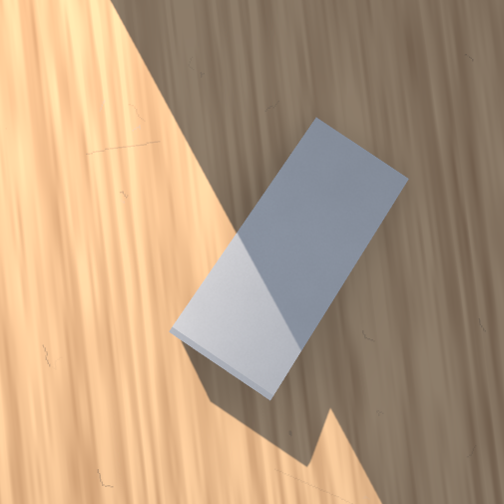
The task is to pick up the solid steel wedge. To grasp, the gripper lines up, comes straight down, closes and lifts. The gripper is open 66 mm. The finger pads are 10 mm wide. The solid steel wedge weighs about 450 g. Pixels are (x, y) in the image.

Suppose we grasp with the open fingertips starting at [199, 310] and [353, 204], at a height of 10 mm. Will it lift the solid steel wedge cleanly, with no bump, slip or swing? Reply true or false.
false
